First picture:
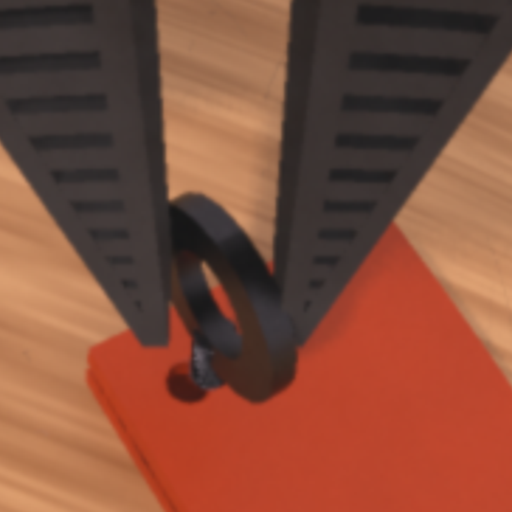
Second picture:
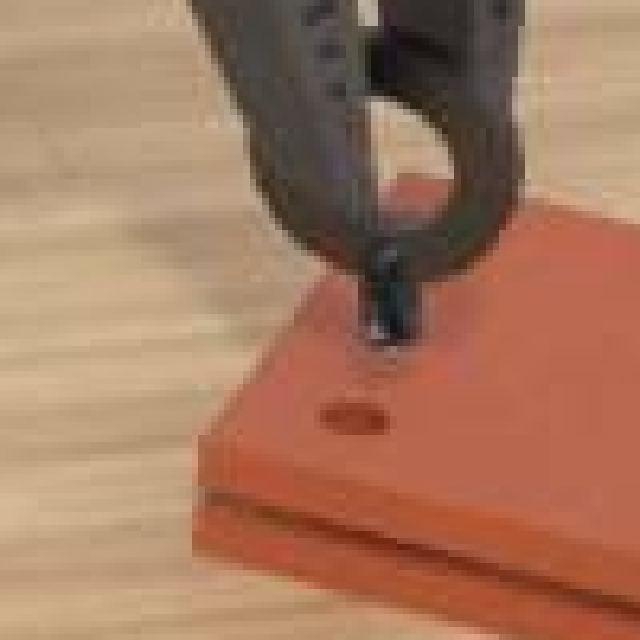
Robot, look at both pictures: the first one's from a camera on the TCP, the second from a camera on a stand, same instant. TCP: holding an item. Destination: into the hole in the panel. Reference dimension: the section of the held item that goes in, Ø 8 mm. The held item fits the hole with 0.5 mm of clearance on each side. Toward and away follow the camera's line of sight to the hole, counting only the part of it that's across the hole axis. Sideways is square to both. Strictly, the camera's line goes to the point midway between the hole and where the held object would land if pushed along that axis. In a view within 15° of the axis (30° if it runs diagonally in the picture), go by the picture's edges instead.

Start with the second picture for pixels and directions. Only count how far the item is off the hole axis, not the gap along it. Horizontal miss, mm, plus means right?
4 mm

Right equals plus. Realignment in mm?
-4 mm

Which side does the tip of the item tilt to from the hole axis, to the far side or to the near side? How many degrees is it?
far side, 2°

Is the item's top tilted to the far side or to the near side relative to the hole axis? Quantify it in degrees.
near side, 2°

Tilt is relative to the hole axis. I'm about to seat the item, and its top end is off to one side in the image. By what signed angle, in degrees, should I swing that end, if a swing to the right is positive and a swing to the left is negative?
6°

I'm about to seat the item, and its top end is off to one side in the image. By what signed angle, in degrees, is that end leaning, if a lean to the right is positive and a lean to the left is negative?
-6°

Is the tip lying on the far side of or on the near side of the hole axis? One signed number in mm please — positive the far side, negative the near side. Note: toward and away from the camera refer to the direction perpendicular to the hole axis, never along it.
-1
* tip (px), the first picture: (210, 371)
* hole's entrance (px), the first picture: (189, 380)
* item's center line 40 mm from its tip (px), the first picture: (228, 251)
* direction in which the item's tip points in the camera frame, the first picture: [-0.07, 0.38, 0.92]
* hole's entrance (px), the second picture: (354, 415)
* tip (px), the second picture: (391, 334)
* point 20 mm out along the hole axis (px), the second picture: (367, 282)
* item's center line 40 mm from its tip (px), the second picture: (381, 60)
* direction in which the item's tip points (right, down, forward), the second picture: [0.10, 0.83, 0.55]
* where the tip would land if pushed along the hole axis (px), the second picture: (382, 423)
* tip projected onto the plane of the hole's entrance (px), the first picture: (198, 397)

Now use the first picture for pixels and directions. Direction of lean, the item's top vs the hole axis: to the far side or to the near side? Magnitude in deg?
0°

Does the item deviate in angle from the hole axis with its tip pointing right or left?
right

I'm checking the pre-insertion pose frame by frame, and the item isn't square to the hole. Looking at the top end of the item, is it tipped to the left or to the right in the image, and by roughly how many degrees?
To the left, about 7°
